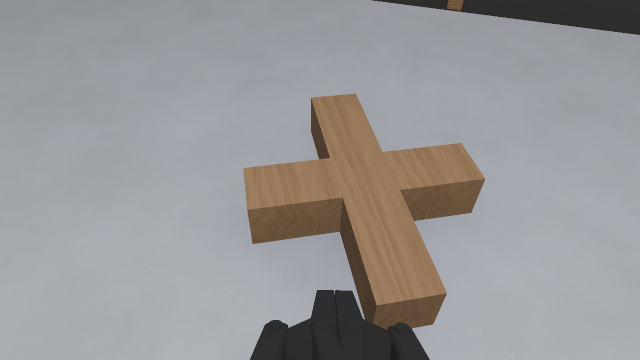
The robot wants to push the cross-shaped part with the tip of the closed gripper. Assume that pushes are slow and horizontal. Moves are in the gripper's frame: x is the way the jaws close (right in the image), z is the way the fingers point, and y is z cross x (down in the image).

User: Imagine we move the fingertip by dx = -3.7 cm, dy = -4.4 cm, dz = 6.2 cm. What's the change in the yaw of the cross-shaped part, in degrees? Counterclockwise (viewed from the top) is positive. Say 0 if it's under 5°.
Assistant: -25

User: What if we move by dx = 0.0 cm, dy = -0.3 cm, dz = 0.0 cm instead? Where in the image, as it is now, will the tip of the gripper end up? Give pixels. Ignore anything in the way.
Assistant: (334, 303)

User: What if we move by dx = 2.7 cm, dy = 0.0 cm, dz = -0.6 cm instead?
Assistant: (405, 318)
